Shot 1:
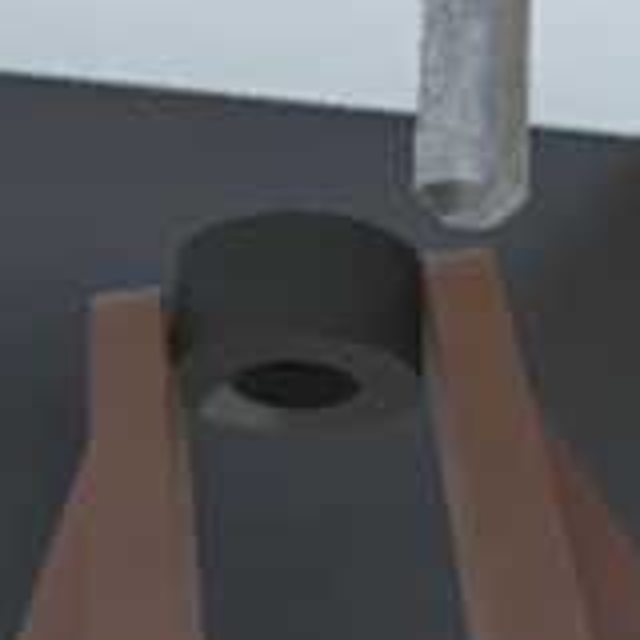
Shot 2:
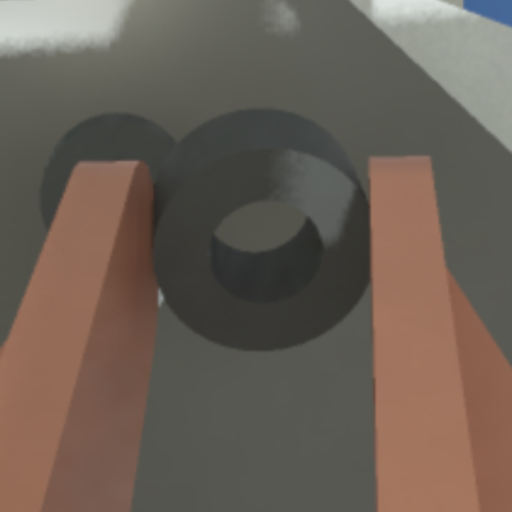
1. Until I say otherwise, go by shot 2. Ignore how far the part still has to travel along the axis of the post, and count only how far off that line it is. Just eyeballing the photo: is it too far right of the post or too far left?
It's too far right.
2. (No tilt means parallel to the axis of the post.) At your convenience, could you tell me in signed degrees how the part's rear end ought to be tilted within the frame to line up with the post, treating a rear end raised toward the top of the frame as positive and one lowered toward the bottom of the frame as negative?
+13°
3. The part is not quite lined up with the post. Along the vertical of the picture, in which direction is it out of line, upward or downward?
Upward
